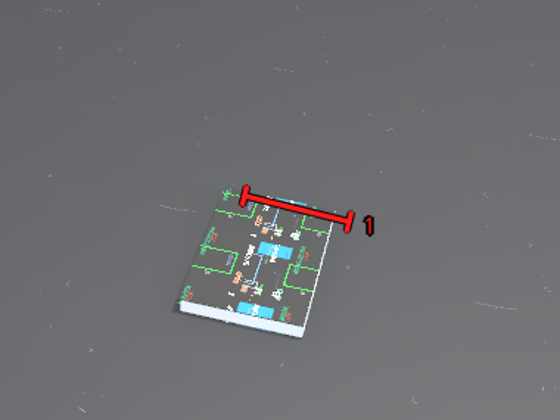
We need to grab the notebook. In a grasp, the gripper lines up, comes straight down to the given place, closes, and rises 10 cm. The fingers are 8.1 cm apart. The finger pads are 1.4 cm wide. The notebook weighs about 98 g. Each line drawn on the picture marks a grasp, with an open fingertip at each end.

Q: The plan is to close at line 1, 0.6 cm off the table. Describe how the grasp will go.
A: A finger hits the notebook on the way in.
